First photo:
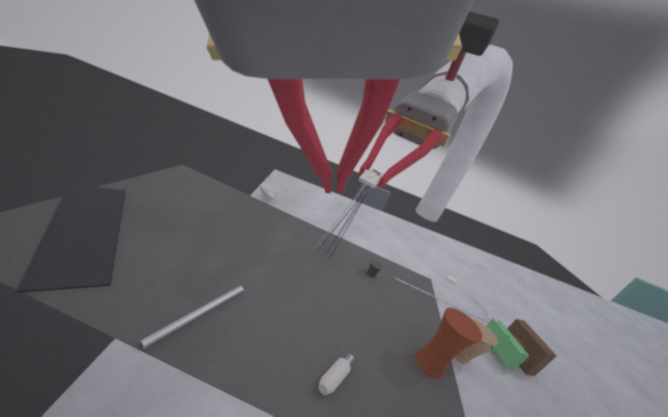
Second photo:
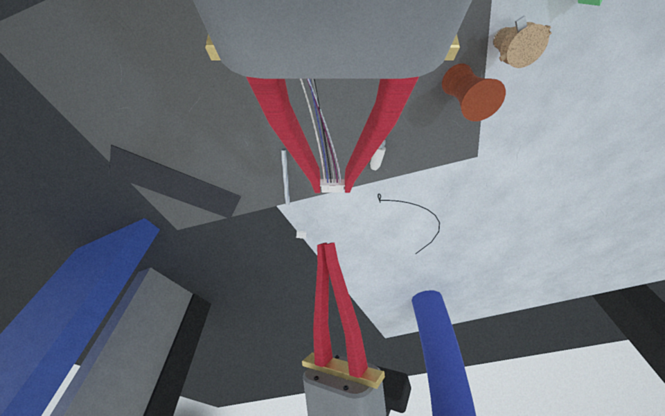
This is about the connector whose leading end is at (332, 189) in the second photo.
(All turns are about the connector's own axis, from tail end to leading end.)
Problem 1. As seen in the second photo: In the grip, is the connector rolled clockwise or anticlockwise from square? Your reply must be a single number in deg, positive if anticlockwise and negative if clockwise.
0
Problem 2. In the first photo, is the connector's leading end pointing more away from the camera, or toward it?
toward
